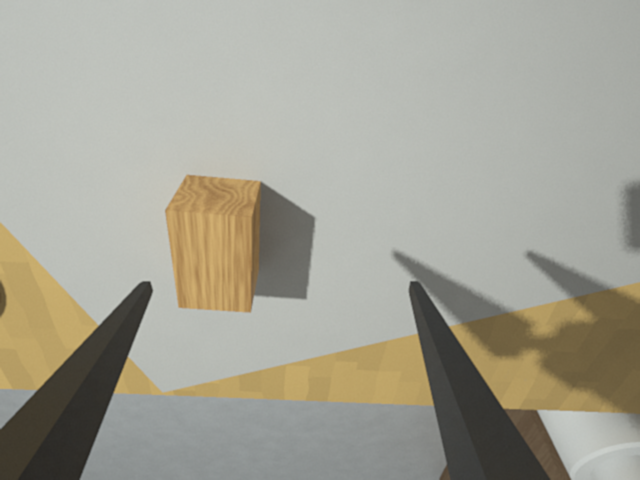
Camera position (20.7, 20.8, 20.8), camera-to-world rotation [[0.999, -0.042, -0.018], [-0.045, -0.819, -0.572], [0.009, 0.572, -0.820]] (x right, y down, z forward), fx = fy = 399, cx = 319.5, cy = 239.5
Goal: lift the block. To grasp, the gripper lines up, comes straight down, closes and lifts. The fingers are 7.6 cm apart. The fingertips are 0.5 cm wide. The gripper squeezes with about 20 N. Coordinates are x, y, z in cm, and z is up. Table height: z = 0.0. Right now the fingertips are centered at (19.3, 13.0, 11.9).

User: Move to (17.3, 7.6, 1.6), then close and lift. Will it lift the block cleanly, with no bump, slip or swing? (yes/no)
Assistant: no

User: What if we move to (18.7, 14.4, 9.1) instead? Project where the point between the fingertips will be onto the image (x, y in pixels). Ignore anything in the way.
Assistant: (264, 198)

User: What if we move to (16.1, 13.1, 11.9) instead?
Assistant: (171, 287)

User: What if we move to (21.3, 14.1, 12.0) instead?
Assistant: (348, 256)

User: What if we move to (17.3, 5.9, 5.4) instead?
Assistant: (265, 306)

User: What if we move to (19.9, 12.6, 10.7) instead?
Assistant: (303, 268)

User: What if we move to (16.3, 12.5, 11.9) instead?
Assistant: (182, 301)

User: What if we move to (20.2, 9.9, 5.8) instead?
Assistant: (315, 247)

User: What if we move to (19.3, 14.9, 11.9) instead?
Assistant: (274, 232)
